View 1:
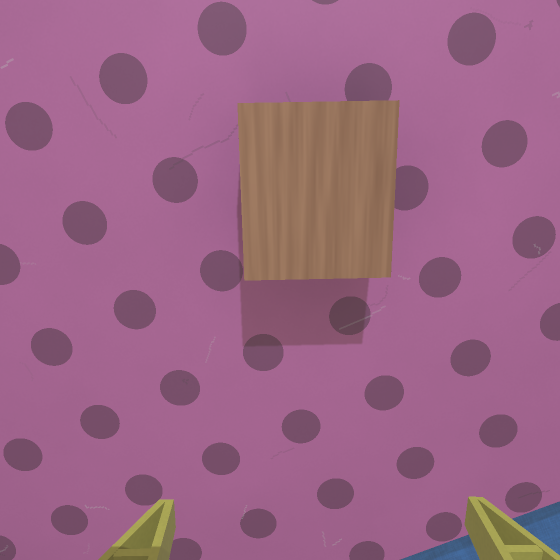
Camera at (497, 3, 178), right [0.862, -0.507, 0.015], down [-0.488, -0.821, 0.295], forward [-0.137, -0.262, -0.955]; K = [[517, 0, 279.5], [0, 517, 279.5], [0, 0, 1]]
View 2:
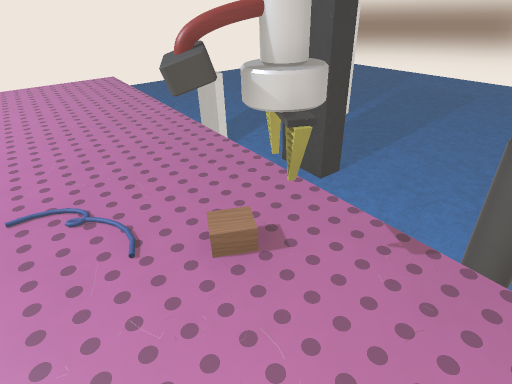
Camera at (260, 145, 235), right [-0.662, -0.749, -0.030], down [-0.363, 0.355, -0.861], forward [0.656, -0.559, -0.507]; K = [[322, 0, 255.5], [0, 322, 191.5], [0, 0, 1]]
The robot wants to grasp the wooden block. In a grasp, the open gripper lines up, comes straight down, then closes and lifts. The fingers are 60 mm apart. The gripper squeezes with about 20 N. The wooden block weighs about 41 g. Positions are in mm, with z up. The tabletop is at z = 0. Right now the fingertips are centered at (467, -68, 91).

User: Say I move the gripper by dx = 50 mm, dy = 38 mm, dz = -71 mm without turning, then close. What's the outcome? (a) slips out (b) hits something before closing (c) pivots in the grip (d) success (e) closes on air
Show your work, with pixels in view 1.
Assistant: Open fingertips: (284, 184) and (480, 185)
Their height above the table: 20 mm
Way in: a finger hits the wooden block at (274, 201).
Answer: b
